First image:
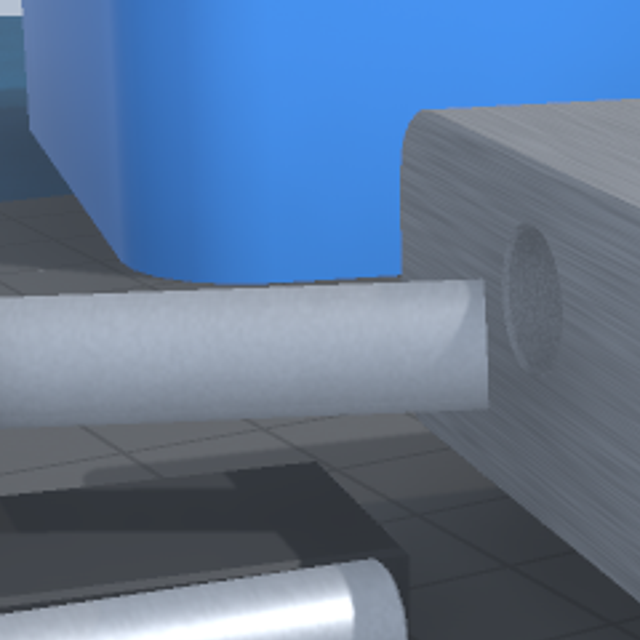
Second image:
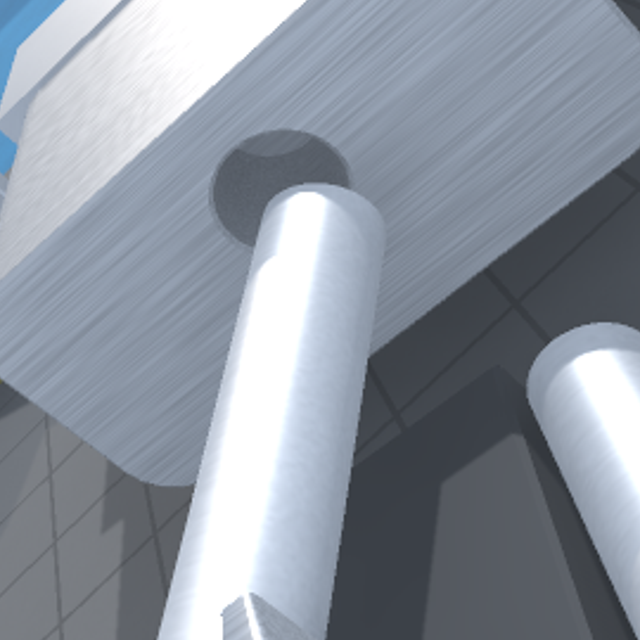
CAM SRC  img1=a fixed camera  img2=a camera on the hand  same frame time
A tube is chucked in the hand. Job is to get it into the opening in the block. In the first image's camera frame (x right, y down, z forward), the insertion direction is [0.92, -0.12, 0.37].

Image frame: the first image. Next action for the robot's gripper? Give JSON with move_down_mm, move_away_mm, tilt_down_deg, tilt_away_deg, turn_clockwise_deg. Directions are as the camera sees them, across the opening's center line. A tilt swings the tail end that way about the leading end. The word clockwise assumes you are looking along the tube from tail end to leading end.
{"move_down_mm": -3.5, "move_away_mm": 1.2, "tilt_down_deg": 3, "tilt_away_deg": -20, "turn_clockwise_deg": 0}
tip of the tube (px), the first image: (485, 344)
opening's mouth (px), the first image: (531, 301)
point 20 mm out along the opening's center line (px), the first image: (323, 319)
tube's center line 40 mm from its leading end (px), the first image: (42, 361)
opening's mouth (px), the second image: (282, 196)
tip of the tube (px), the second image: (323, 229)
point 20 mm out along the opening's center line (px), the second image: (297, 308)
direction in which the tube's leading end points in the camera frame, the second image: [0.20, -0.71, 0.68]
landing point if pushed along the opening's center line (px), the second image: (318, 202)
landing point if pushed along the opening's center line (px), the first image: (539, 339)
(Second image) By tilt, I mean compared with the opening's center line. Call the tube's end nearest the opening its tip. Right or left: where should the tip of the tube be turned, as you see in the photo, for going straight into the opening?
left
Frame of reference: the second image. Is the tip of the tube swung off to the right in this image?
Yes.
